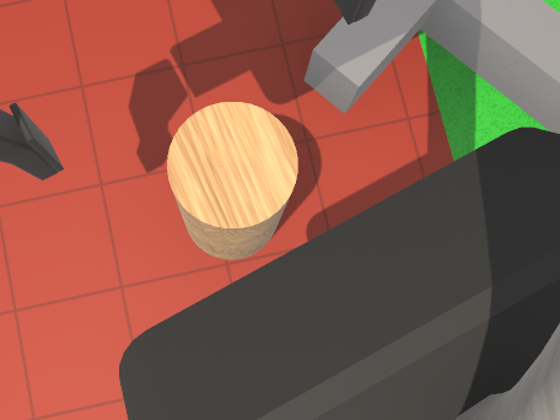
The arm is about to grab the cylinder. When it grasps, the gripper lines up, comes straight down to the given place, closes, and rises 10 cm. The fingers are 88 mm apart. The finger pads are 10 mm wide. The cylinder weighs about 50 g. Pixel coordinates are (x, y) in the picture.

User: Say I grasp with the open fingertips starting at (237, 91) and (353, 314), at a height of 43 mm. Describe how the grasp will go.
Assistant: A finger catches its edge, and pushes it aside.
